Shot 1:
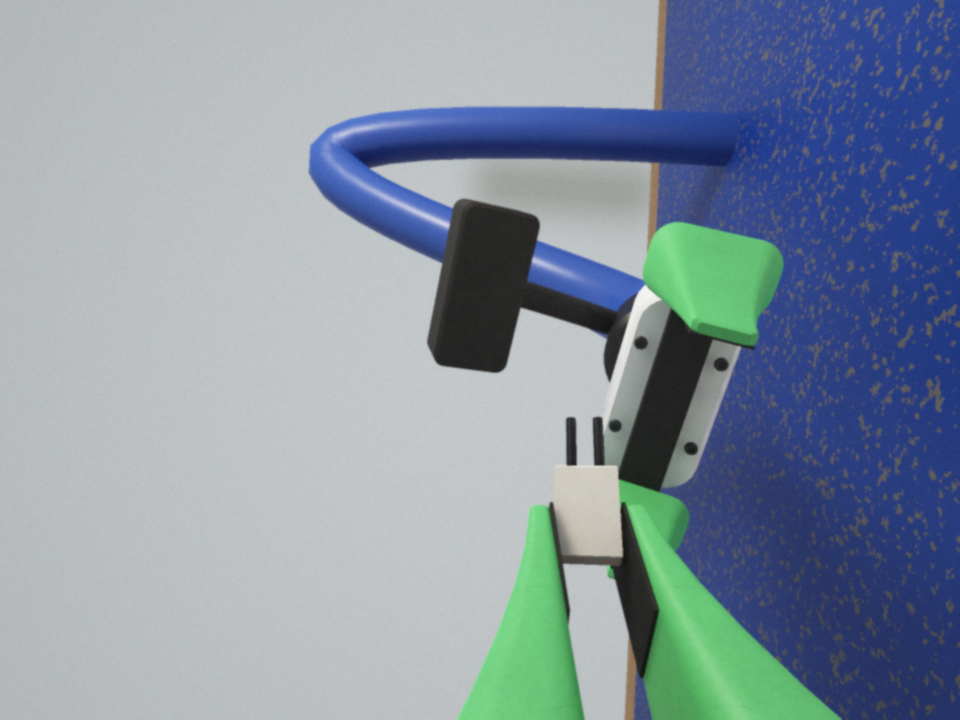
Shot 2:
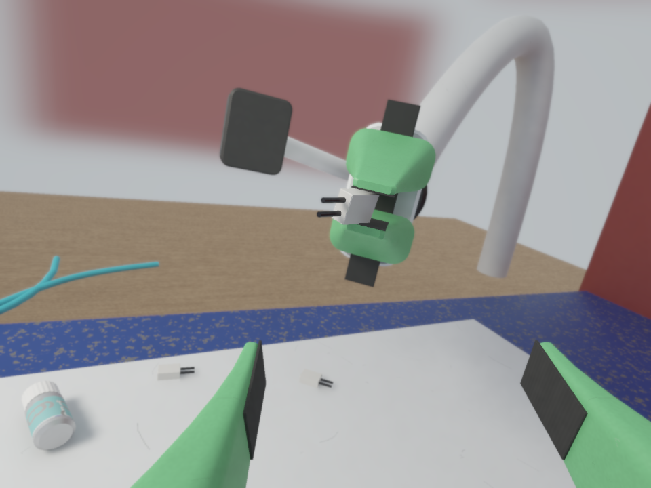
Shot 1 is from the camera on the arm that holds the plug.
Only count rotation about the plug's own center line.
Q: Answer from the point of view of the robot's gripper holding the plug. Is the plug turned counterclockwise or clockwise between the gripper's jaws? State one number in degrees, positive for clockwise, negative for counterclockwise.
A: -9

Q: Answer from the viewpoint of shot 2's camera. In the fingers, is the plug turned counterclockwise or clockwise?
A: clockwise
